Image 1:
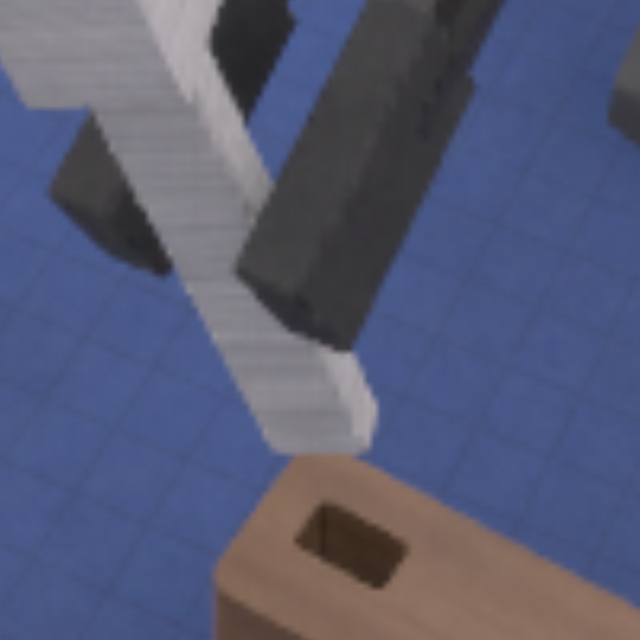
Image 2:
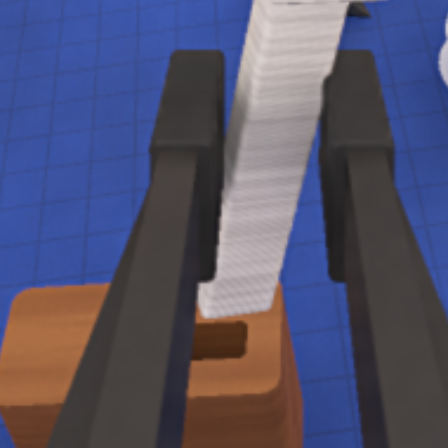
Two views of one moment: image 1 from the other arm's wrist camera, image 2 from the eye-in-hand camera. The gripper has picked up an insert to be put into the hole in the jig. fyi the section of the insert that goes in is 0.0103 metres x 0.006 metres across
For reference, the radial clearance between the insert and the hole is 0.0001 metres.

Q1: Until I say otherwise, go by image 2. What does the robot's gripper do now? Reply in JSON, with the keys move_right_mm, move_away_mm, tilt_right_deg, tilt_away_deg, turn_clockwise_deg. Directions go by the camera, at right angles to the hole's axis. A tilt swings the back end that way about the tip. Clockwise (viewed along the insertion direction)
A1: {"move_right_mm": -4.1, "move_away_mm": 3.8, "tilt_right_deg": -18, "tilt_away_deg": -2, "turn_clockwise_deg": 19}
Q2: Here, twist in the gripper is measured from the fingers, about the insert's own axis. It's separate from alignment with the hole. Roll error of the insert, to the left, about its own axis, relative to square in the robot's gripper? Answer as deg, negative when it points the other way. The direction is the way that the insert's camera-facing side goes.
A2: -18
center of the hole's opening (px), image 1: [352, 544]
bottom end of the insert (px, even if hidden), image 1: [326, 431]
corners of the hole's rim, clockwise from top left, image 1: [323, 496], [412, 545], [381, 593], [291, 543]
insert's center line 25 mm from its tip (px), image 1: [248, 276]
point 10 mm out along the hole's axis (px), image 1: [355, 491]
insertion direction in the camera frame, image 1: [-0.04, 0.70, 0.71]
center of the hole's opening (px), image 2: [212, 340]
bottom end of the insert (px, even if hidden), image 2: [231, 300]
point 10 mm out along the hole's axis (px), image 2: [202, 300]
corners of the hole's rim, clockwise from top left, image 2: [179, 324], [247, 320], [246, 357], [175, 361]
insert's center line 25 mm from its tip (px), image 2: [262, 169]
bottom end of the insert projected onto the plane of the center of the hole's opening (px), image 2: [244, 354]
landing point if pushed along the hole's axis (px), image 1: [323, 502]
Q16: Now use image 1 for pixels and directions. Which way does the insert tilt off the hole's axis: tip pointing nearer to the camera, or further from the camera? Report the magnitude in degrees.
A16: 2° nearer
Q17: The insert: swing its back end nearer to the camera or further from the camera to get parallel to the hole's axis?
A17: nearer
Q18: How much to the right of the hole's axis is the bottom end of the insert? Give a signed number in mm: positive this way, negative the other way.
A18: -3.1
